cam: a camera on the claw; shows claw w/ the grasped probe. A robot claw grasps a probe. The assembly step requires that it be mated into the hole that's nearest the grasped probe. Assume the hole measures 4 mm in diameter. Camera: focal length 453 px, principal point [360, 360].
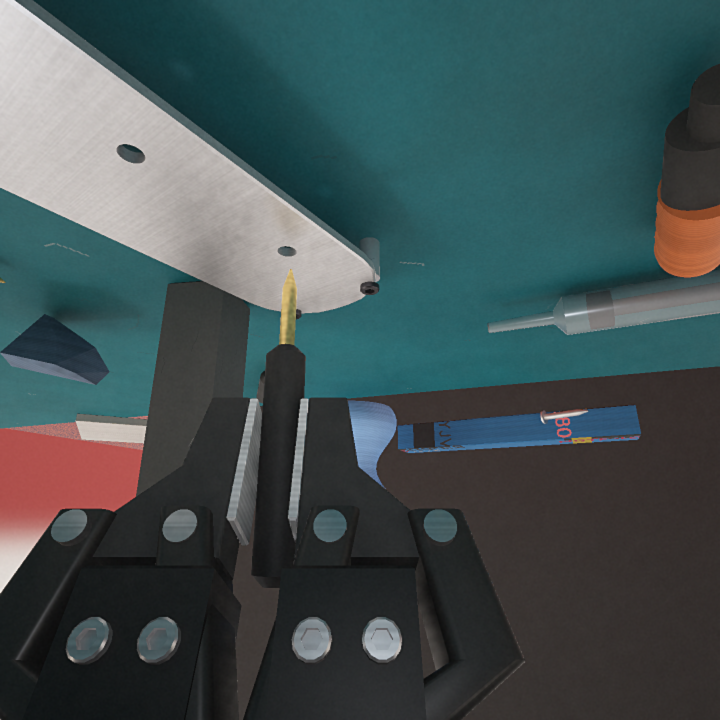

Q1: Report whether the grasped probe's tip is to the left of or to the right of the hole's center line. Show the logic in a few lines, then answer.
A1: Tip at [290, 269], hole at [287, 251]
Gap along the axis ≈ 3.9 mm
Pushed straight in, it lands at [291, 252]
Its miss has a component of 4.8 px right
Scale that way ≈ 4.86 px/mm
Offset = 4.8 / 4.86 = 1.0 mm
Final answer: Right
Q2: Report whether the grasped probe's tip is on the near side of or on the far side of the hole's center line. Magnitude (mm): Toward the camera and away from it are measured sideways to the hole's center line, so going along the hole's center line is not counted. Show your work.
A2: Tip at [290, 269], hole at [287, 251]
Gap along the axis ≈ 3.9 mm
Pushed straight in, it lands at [291, 252]
Its miss has a component of 0.9 px to the far side
Scale that way ≈ 2.57 px/mm
Offset = 0.9 / 2.57 = 0.4 mm
Final answer: 0.4 mm to the far side
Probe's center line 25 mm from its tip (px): [284, 386]
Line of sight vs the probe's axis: 61°
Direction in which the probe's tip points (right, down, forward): [0.00, -0.95, 0.32]
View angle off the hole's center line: 58°
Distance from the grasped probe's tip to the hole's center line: 1.1 mm
